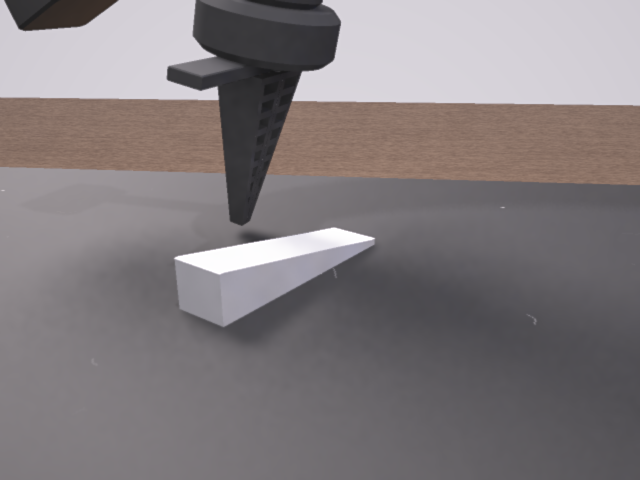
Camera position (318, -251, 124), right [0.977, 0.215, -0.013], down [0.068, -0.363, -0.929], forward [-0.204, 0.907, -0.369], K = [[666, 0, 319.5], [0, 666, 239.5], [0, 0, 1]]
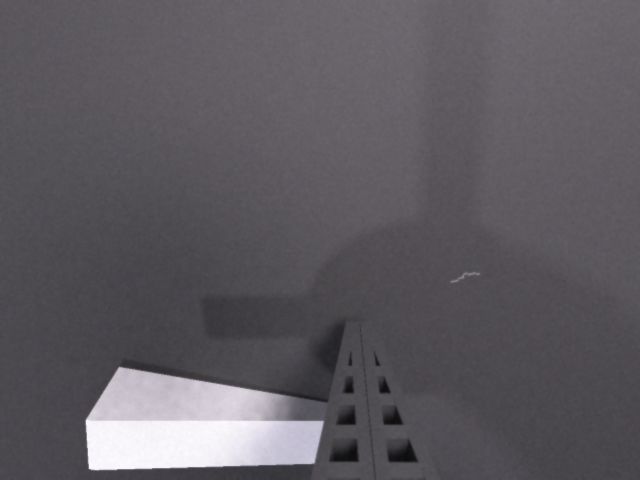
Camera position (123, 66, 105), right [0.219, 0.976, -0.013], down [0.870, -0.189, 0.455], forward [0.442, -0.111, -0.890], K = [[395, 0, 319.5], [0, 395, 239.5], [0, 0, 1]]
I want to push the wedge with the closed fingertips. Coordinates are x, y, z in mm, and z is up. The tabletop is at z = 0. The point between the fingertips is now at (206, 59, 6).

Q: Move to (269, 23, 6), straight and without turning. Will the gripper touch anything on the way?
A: Yes.

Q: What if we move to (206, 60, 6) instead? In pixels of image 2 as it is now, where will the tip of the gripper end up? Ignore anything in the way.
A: (362, 328)
